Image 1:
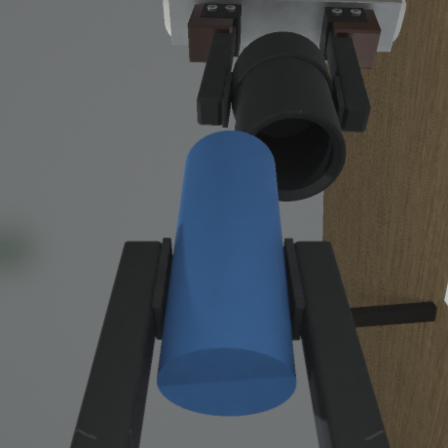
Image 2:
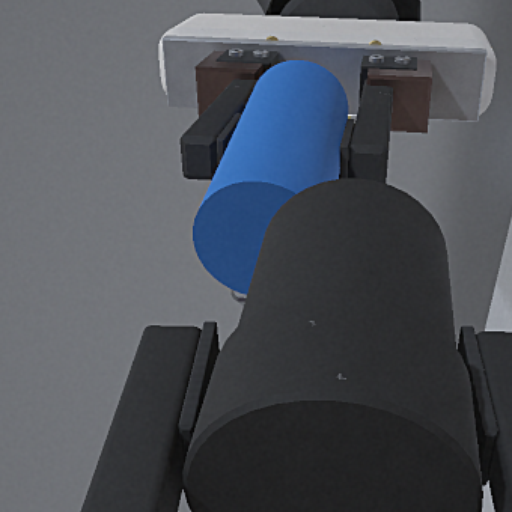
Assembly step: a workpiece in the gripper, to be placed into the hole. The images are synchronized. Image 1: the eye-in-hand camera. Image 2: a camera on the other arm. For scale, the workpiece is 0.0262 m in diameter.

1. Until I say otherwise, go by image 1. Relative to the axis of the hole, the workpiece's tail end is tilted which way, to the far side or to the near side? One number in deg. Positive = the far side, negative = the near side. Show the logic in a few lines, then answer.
Leading end at (230, 169)
50 mm back along its center line: (227, 309)
If it were straight, that would be at (227, 309)
The difference has a component of 0.0 px to the far side
At about 2.84 px/mm, that's 0.0 / 2.84 = 0.0 mm
Its tail end leans asin(0.0 / 50) = 0° that way
Answer: 0

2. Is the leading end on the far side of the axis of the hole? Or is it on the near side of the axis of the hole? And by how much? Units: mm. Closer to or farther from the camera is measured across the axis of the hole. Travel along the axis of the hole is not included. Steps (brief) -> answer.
Leading end at (230, 169), hole at (290, 160)
Gap along the axis ≈ 7.4 mm
Pushed straight in, it lands at (230, 154)
Its miss has a component of 10.4 px to the near side
Scale that way ≈ 2.73 px/mm
Offset = 10.4 / 2.73 = 3.8 mm
Answer: near side, 3.8 mm
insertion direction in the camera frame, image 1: [0.02, -0.70, 0.71]
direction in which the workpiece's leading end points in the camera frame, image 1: [0.02, -0.70, 0.71]
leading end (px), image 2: (259, 242)
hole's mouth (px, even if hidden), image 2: (353, 261)
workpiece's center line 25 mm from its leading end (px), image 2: (277, 182)
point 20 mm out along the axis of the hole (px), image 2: (359, 207)
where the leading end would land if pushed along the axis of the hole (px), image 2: (253, 264)
